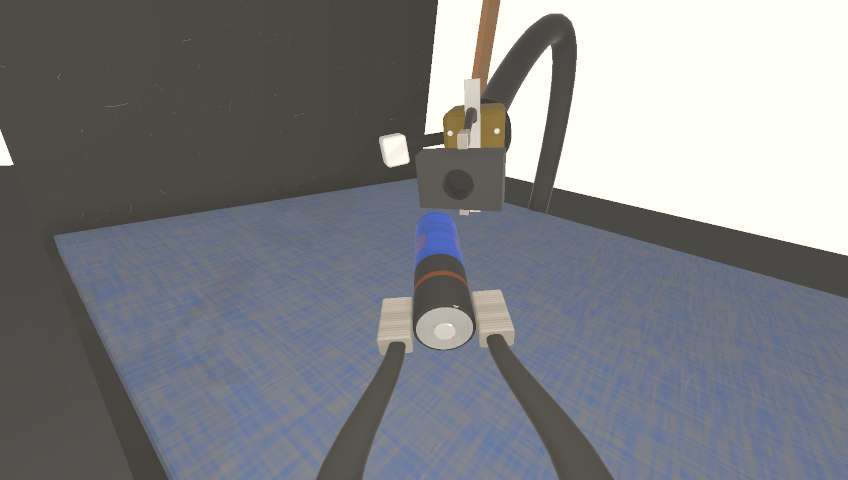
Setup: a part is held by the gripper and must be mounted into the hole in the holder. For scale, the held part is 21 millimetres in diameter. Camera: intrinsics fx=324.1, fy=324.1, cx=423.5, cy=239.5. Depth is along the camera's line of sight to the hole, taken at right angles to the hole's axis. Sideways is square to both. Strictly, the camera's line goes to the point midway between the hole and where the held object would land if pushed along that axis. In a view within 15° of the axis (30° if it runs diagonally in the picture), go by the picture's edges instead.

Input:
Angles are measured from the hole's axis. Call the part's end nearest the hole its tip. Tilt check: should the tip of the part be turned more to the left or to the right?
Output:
right

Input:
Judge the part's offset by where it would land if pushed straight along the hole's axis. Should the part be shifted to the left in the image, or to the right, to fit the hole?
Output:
It should be shifted to the left.

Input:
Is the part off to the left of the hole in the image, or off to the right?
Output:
It's off to the right.

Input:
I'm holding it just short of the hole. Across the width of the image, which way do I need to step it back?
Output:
To the left.

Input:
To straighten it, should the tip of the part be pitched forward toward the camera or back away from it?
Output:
The tip should be pitched forward toward the camera.

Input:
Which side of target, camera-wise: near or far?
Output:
Near.

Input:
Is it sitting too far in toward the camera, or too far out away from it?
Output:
Too far in toward the camera

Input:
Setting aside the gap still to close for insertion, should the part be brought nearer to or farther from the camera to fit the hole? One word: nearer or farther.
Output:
farther
